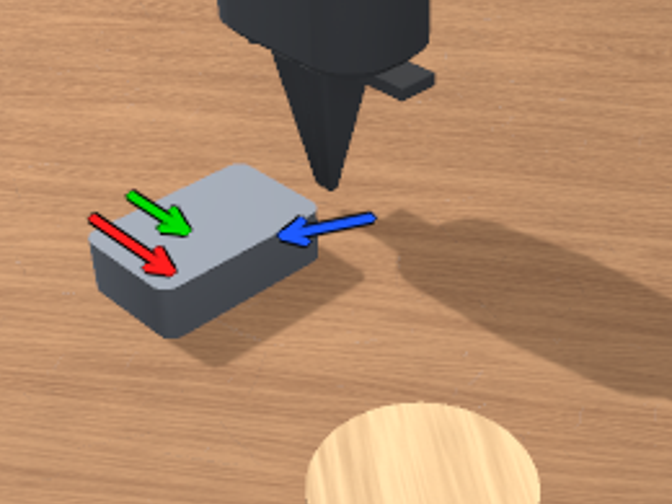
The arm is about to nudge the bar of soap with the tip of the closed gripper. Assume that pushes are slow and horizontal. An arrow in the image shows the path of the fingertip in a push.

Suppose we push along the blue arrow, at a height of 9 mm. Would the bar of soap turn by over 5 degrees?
No
